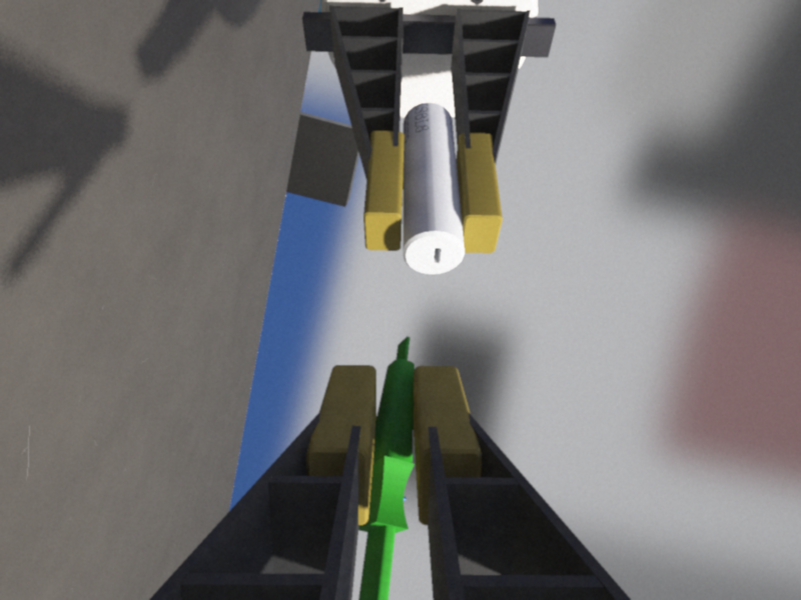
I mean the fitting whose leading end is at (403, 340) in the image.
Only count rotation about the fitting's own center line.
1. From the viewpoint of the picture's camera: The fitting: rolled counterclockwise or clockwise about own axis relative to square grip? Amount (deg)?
clockwise, 26 deg
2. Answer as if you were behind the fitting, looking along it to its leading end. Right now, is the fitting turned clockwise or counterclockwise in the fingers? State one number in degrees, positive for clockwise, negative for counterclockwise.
26
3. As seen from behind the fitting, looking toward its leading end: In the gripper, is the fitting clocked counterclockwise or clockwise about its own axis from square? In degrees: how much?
clockwise, 26 deg
